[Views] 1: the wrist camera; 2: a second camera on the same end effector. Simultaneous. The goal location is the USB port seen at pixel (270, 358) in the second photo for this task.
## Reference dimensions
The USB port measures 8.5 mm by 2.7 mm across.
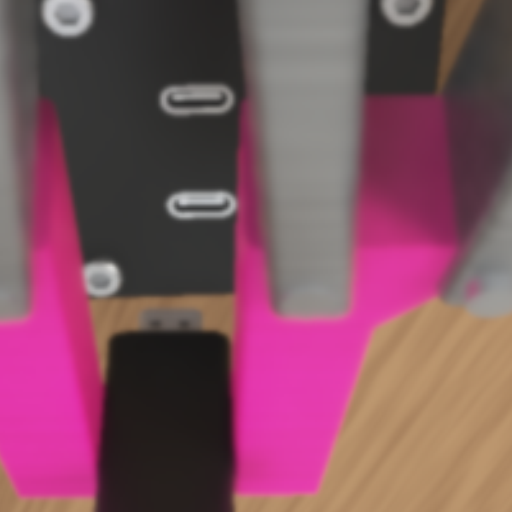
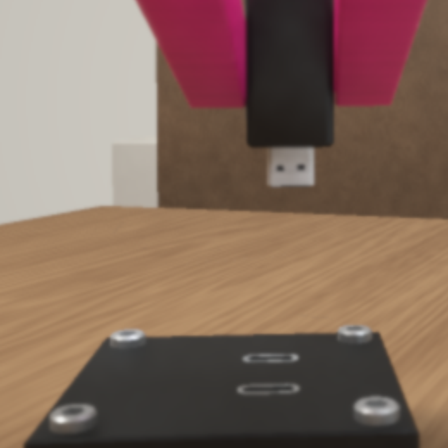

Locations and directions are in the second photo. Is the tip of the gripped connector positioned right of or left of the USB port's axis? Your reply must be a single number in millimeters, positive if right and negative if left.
3.8

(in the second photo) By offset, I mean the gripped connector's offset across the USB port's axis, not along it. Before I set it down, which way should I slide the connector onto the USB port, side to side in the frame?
Left

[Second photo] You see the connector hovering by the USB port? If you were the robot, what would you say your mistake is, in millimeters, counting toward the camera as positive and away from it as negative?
+5.6 mm

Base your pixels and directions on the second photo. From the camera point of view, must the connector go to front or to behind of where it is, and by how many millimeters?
To behind, 5.6 mm

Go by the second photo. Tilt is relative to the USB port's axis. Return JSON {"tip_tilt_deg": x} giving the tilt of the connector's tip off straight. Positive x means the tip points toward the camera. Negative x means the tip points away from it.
{"tip_tilt_deg": -3}

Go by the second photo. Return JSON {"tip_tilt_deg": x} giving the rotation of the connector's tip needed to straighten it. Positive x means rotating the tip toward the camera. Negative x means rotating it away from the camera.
{"tip_tilt_deg": 3}
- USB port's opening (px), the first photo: (201, 204)
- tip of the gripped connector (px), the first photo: (170, 315)
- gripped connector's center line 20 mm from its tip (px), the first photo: (167, 418)
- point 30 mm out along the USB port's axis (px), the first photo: (202, 339)
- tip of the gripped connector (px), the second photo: (290, 185)
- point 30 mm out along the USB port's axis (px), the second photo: (269, 191)
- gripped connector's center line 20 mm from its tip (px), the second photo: (290, 71)
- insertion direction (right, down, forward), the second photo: [0.01, 1.00, 0.00]
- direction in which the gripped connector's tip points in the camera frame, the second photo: [0.00, 1.00, 0.05]
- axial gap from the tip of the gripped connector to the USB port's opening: 31.5 mm
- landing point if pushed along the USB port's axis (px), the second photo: (292, 366)
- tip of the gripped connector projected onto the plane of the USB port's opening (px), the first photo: (173, 173)
